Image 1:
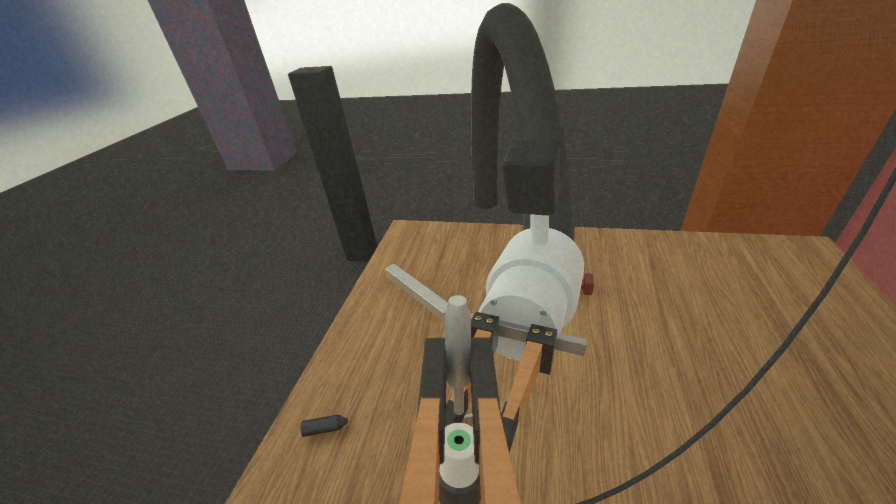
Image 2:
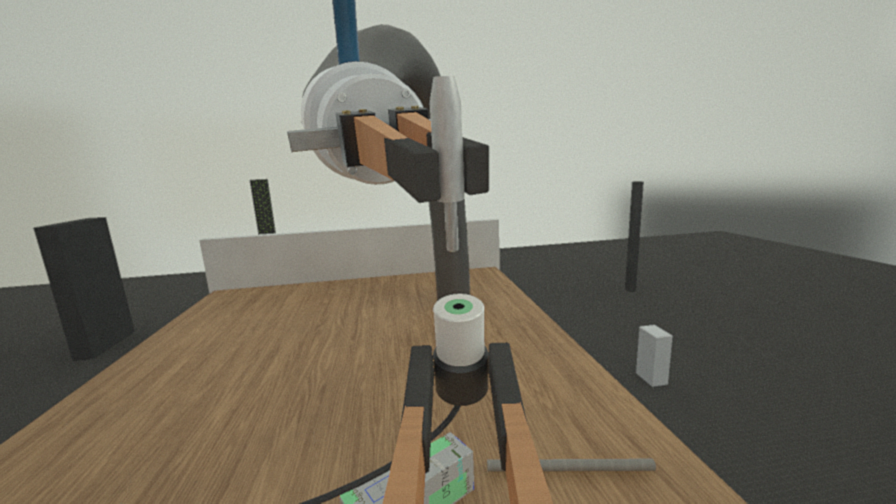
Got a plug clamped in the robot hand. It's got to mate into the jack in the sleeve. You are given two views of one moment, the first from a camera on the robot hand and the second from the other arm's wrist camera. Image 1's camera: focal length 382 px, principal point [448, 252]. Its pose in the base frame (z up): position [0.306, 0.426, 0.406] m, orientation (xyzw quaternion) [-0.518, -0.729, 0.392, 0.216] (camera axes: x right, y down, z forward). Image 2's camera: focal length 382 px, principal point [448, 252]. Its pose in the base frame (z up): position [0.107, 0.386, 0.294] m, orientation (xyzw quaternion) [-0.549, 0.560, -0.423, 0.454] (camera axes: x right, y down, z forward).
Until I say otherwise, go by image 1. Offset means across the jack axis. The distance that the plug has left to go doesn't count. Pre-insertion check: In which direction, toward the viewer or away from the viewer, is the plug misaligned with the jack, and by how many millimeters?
Toward the viewer, 2.9 mm
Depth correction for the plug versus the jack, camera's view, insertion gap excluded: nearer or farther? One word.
farther
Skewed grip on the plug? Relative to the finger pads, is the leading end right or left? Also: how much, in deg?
right, 0.1°
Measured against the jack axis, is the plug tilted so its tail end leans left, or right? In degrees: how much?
left, 0.1°
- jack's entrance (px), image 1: [458, 439]
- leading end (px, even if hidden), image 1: [458, 411]
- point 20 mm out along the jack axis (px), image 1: [458, 406]
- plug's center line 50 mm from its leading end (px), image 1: [457, 308]
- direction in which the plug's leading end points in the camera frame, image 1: [0.02, 0.88, 0.47]
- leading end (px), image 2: [452, 250]
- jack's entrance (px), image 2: [458, 306]
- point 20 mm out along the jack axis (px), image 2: [456, 254]
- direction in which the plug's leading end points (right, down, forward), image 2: [0.05, 0.92, 0.39]
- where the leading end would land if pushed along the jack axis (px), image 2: [455, 302]
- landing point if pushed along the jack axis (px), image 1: [459, 446]
